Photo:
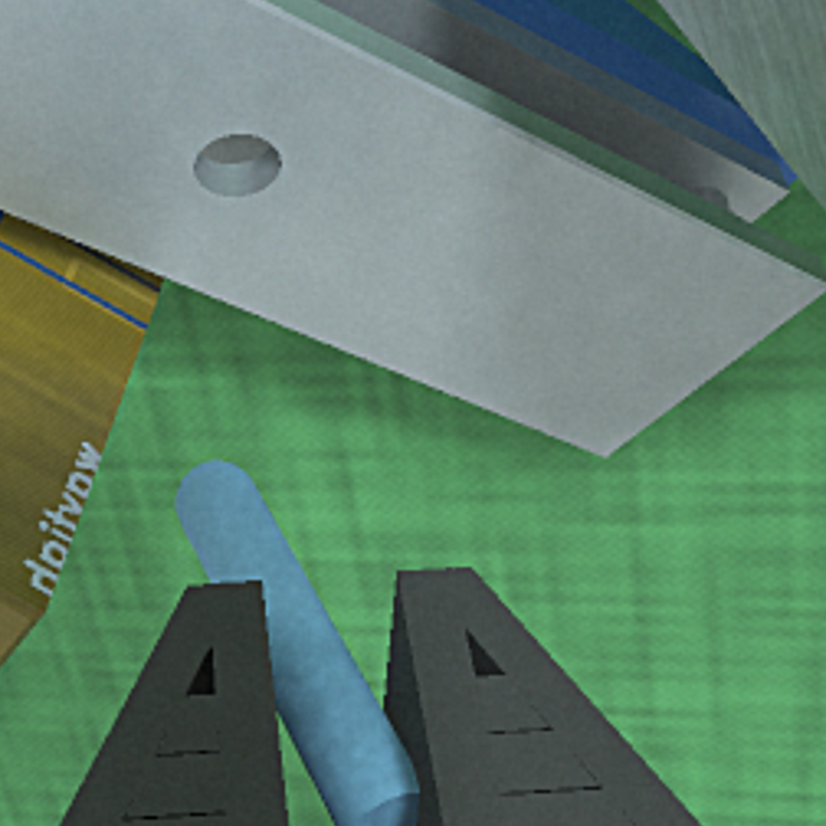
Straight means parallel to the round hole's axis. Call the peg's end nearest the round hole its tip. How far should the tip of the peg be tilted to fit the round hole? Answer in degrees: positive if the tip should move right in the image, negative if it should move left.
+19°
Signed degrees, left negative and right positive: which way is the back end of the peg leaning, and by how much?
+19°
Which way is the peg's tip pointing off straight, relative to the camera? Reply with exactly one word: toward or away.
away
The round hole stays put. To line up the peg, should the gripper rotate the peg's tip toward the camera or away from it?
Rotate the tip 4° toward the camera.
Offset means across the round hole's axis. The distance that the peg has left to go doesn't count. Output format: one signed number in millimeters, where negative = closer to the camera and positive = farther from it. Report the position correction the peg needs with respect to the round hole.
-17
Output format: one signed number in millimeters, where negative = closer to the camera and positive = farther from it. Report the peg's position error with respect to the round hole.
17
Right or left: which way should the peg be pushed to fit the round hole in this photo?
It should be pushed to the right.
